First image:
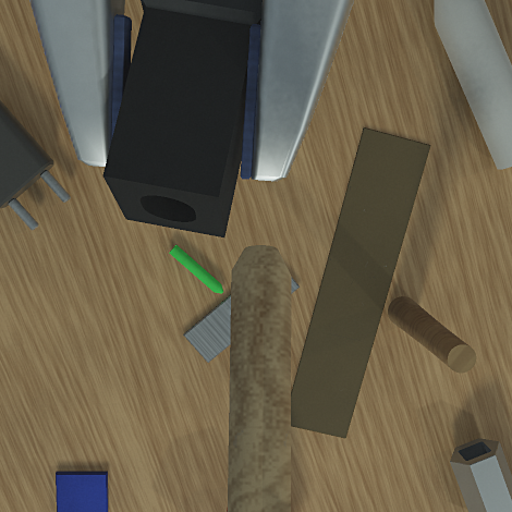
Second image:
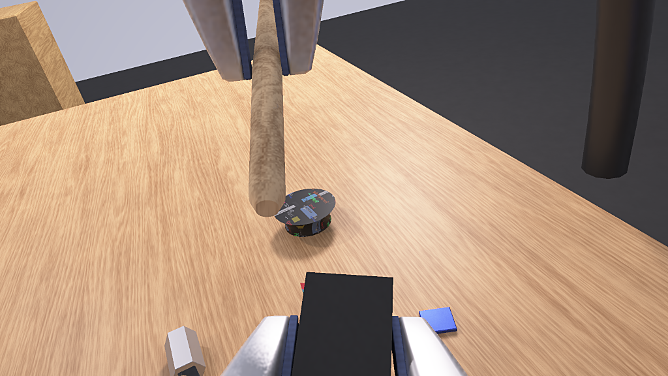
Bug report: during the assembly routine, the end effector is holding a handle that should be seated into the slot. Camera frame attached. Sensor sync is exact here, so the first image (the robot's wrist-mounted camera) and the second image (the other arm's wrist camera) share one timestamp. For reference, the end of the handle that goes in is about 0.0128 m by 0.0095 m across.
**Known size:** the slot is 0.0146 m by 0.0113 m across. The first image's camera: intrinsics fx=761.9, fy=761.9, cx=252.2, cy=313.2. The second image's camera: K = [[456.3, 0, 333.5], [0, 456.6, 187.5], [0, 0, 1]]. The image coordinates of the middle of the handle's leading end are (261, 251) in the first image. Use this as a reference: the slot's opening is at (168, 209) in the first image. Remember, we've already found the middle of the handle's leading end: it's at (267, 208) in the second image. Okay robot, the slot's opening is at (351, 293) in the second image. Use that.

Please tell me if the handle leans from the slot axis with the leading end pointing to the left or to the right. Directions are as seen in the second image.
right

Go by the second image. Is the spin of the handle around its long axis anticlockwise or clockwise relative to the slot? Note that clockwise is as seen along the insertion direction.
anticlockwise

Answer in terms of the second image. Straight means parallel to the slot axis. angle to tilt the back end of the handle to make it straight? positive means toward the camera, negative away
+3°

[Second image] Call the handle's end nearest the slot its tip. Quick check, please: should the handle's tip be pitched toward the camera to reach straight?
No

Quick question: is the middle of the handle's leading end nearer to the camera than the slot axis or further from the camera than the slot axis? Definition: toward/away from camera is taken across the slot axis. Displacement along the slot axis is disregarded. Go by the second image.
nearer

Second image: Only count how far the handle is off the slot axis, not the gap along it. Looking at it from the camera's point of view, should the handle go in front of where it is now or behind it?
behind

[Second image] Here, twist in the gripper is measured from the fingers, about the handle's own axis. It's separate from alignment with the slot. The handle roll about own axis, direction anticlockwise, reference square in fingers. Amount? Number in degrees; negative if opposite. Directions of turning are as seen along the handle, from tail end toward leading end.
10
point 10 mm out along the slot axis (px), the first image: (157, 255)
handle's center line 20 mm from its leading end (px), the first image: (260, 369)
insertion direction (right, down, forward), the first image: [0.19, -0.96, 0.19]
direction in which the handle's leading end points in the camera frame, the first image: [0.01, -0.98, 0.19]
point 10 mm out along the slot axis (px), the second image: (353, 261)
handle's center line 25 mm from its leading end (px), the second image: (267, 136)
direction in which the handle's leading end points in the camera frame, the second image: [0.09, 0.80, -0.59]
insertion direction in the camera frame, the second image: [-0.10, 0.82, -0.57]
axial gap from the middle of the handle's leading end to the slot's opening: 11.8 mm
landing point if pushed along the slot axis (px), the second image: (258, 250)
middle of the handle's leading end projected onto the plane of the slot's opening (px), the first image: (274, 186)
